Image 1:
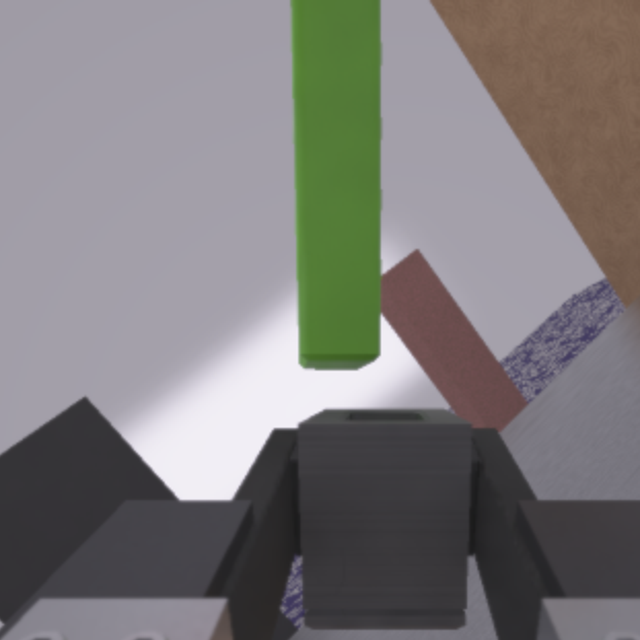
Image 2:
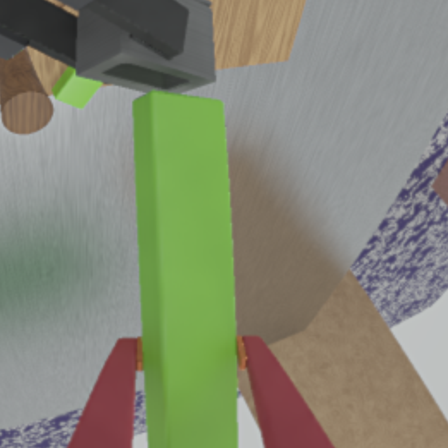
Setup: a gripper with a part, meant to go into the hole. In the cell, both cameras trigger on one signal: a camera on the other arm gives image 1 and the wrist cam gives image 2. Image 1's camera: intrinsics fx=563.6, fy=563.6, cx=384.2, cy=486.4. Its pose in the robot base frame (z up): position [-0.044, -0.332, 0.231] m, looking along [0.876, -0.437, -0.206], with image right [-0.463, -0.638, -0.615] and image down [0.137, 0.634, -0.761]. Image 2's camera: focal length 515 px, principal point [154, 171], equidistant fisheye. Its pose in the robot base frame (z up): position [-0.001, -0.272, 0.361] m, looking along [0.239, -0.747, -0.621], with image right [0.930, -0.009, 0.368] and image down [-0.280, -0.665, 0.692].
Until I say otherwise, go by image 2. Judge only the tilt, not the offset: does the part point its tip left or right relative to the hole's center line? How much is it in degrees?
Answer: Left, 1.8°
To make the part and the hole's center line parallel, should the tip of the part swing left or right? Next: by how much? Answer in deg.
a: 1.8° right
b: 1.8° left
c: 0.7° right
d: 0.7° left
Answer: a
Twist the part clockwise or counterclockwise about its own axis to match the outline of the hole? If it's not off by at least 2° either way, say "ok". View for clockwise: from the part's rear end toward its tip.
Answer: Clockwise
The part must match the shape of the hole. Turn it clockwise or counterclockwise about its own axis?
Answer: Clockwise
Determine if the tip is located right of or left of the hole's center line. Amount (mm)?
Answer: Right, 11.2 mm
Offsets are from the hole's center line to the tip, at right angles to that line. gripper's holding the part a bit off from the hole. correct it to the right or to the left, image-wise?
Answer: to the left
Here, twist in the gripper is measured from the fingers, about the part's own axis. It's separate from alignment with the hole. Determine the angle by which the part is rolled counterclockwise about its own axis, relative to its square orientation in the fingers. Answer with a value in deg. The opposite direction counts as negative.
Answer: -31.7
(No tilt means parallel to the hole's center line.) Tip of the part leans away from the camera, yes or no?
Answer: No
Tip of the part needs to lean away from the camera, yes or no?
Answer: Yes
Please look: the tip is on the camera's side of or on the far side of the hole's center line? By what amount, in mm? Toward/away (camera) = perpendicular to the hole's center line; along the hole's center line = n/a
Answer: Camera's side, 3.5 mm
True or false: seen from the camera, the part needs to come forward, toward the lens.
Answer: False
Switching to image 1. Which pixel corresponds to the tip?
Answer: [335, 366]
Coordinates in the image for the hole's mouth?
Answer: [384, 414]
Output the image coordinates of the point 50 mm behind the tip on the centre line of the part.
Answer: [332, 99]
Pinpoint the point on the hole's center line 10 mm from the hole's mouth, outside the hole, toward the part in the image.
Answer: [384, 362]
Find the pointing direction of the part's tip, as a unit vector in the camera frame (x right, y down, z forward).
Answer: [0.00, 0.99, 0.15]
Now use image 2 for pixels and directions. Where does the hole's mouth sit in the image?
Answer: [147, 78]
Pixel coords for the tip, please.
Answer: [178, 99]
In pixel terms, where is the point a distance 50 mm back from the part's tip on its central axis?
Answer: [185, 240]
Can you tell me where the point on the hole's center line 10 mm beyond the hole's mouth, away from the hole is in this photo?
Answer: [147, 104]
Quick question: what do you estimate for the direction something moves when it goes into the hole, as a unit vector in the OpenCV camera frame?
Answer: [-0.01, -0.99, 0.16]
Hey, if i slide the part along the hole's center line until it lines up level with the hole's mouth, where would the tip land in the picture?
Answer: [177, 74]
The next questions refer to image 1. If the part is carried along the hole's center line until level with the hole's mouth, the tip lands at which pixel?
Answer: [336, 412]
